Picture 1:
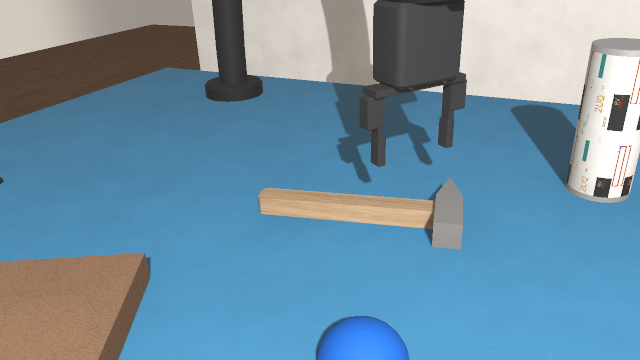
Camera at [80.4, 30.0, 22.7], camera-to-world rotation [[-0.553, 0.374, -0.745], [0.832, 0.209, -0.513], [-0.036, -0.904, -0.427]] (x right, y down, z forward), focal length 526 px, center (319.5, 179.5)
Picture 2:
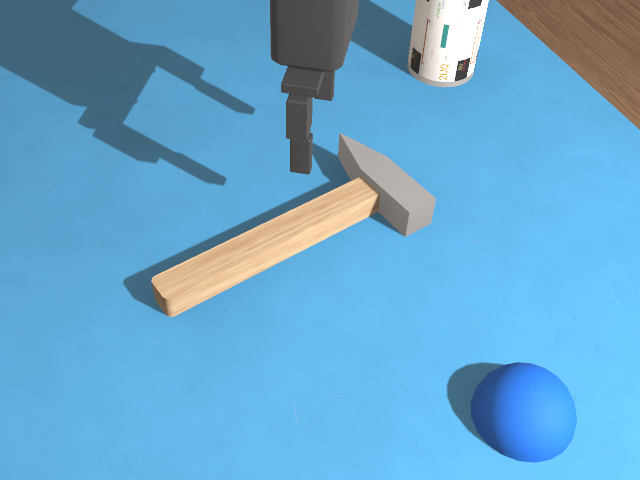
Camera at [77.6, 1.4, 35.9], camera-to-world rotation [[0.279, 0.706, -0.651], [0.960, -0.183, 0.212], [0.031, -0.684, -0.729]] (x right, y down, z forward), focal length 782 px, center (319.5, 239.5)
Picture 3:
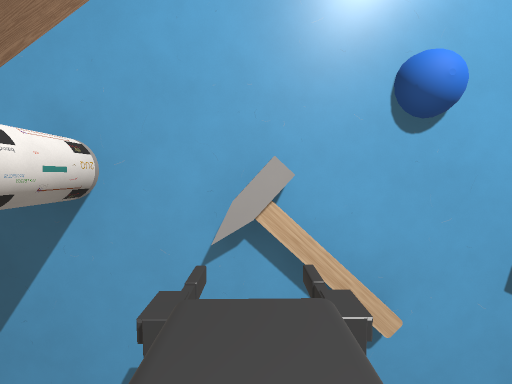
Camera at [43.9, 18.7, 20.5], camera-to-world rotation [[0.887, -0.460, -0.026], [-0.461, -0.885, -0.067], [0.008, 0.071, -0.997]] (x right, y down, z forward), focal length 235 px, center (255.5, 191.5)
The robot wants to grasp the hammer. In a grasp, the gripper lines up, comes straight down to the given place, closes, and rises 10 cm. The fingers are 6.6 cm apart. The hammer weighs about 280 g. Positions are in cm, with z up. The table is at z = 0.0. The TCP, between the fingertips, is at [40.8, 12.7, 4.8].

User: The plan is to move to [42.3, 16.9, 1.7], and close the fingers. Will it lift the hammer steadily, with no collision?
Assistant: Yes

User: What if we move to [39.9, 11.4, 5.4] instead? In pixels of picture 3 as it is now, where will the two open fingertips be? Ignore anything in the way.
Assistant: [201, 300] and [300, 299]

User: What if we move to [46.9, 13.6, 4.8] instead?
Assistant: [279, 221] and [376, 220]

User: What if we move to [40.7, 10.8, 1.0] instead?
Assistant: [224, 275] and [301, 274]

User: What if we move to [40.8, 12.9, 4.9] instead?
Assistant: [204, 272] and [301, 271]

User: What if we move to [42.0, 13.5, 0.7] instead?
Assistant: [224, 239] and [301, 238]

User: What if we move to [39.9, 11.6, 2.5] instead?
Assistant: [208, 278] and [291, 277]

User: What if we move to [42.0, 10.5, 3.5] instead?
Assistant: [237, 284] and [325, 283]
